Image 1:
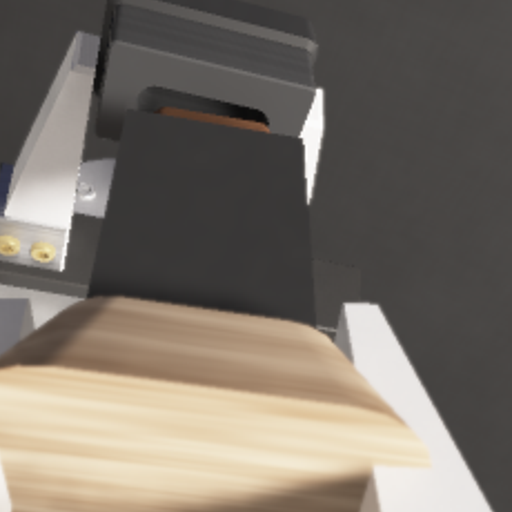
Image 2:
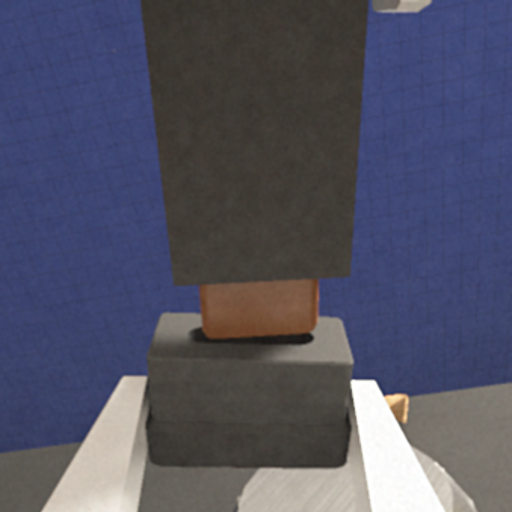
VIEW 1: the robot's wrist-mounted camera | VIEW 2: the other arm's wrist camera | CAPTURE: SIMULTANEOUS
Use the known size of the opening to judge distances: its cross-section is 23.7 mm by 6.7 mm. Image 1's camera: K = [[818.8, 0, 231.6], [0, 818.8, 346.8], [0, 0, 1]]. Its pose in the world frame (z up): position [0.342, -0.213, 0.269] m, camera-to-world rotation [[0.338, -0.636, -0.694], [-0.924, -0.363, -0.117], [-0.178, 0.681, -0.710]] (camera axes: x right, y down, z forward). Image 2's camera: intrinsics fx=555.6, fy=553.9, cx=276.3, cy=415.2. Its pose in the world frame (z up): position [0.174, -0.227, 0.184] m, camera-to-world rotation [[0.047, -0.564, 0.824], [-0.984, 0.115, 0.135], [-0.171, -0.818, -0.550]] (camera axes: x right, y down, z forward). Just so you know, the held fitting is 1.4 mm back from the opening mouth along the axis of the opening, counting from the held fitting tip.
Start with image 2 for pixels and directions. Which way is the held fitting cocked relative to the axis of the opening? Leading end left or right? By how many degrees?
3° right
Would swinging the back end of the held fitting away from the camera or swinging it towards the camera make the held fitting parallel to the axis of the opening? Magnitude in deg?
1° towards
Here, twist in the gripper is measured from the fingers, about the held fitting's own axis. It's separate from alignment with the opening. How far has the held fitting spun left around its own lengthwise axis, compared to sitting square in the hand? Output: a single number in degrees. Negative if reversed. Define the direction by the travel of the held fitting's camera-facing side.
7
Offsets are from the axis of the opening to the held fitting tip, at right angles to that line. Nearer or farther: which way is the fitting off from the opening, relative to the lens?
Nearer
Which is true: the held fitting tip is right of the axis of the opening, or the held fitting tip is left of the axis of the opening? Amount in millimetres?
1.7 mm right
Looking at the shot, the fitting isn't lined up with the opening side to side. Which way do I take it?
Left
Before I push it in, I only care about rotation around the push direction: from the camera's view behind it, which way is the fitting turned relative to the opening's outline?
Counterclockwise
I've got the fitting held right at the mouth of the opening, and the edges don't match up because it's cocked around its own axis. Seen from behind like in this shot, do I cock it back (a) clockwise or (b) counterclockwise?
a
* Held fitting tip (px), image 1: (211, 124)
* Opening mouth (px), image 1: (203, 114)
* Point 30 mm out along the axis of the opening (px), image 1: (203, 225)
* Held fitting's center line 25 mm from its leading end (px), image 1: (205, 212)
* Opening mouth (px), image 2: (251, 335)
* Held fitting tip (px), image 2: (260, 330)
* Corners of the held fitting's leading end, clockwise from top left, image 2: (206, 329), (311, 323), (315, 332), (207, 339)
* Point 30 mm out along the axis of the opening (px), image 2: (254, 162)
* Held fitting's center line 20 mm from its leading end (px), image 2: (257, 219)
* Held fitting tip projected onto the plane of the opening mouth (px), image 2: (260, 337)
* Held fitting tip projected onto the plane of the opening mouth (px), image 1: (211, 120)
